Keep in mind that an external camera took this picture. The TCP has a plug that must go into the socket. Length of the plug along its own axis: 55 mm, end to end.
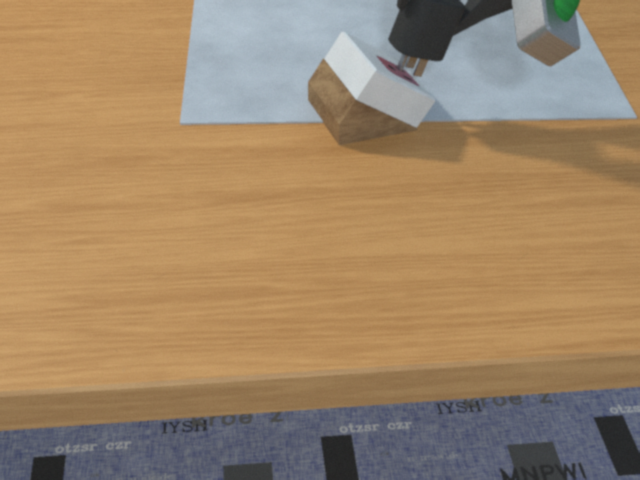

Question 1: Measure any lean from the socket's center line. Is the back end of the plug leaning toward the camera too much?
Yes
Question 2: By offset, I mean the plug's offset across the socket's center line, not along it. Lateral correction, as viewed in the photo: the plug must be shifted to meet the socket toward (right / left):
Left
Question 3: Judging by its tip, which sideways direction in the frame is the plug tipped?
Right
